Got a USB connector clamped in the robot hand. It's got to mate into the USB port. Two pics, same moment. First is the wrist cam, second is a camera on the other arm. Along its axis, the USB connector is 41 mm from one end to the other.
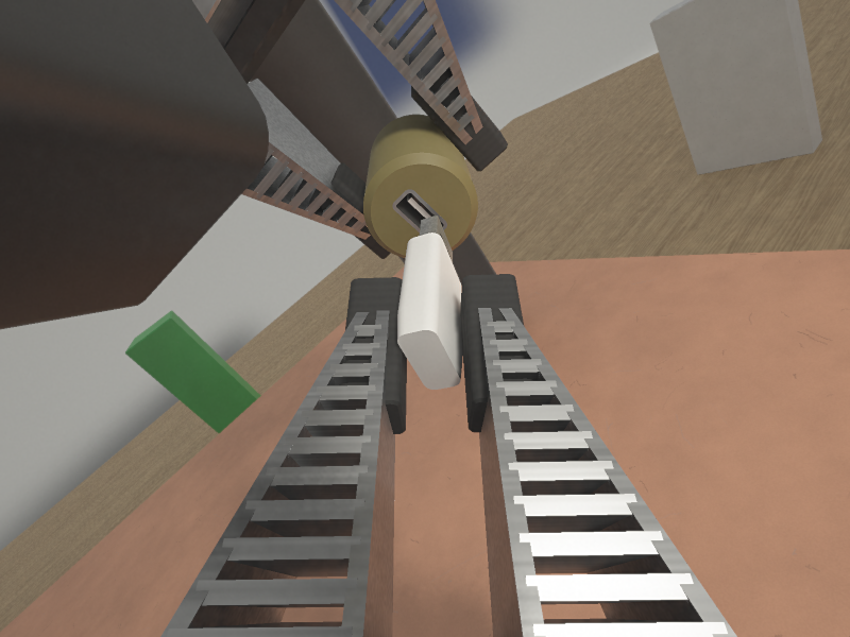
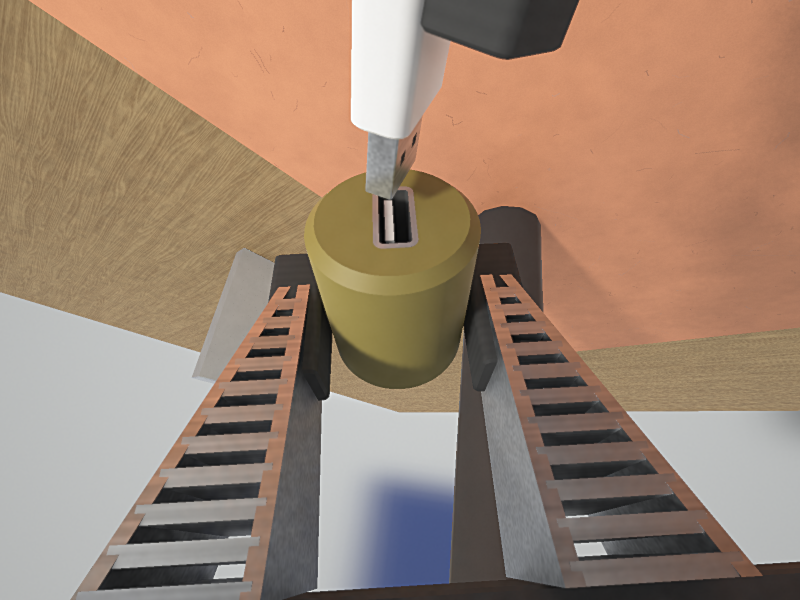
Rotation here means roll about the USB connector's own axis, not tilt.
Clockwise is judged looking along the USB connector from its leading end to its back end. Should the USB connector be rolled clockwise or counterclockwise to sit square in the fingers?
counterclockwise
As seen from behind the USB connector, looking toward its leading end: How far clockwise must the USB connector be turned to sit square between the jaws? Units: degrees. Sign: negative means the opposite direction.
19
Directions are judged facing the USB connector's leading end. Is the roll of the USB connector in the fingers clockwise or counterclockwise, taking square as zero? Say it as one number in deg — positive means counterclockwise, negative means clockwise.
-19
